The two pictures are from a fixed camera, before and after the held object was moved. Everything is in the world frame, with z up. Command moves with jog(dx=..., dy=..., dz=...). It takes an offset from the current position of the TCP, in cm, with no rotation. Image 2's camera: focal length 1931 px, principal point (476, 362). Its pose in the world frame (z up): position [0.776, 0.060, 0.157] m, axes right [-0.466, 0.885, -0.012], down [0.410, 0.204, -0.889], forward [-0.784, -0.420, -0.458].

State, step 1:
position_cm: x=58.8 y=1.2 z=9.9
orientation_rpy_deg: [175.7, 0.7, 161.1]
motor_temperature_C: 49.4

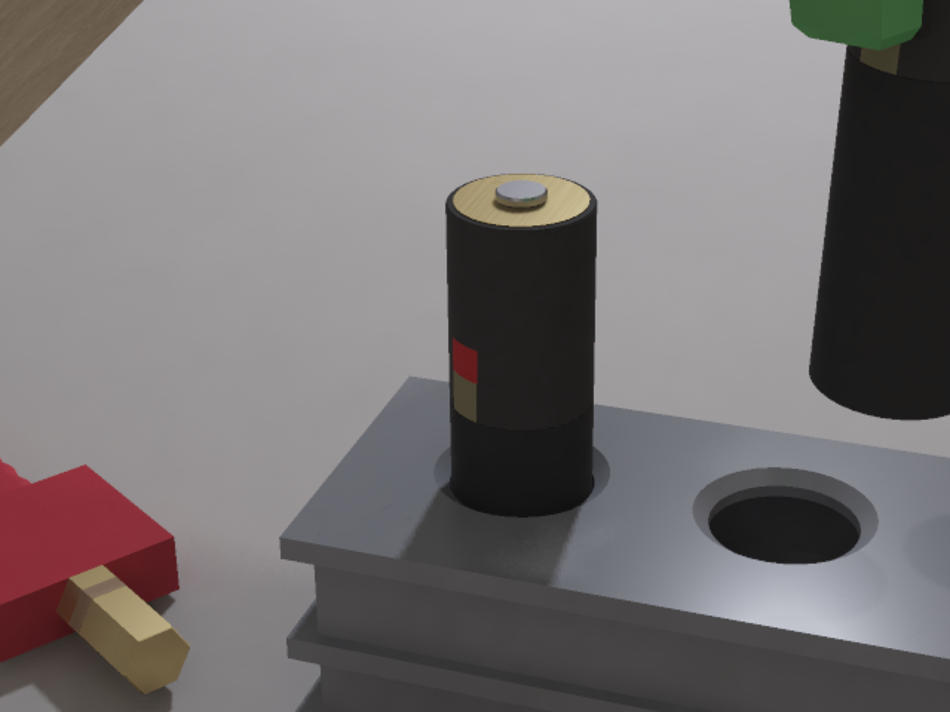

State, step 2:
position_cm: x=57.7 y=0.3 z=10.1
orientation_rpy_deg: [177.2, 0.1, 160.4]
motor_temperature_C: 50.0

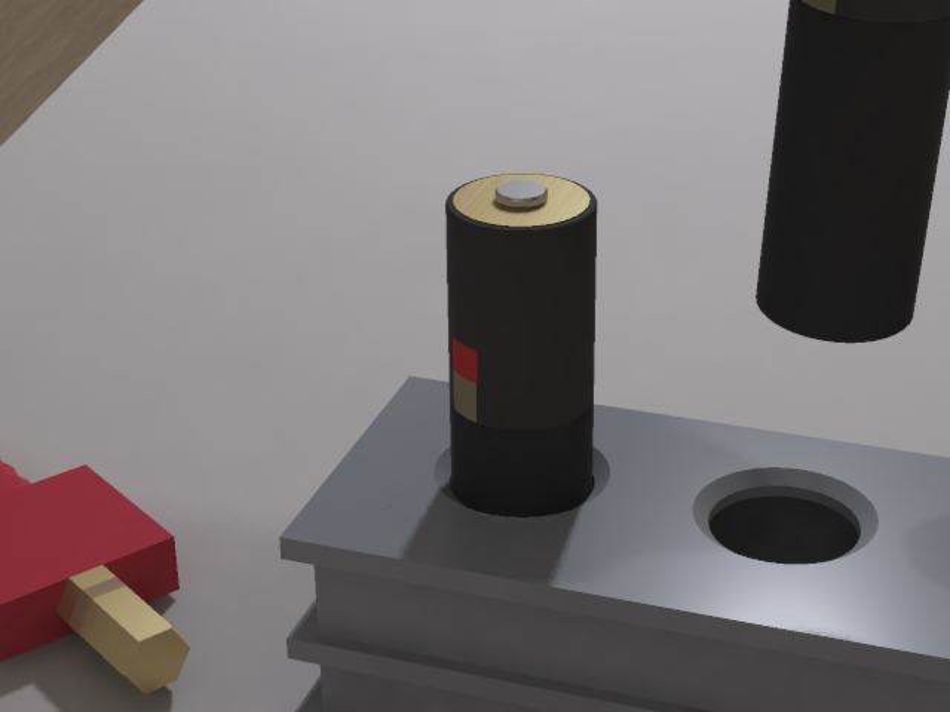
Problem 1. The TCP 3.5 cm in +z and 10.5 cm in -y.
jog(dx=0.0, dy=-10.5, dz=3.5)
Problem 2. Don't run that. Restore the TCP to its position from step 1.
jog(dx=1.1, dy=0.9, dz=-0.2)
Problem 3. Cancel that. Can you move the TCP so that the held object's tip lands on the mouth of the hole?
jog(dx=0.2, dy=-0.4, dz=-2.9)
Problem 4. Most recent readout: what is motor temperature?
50.0 C
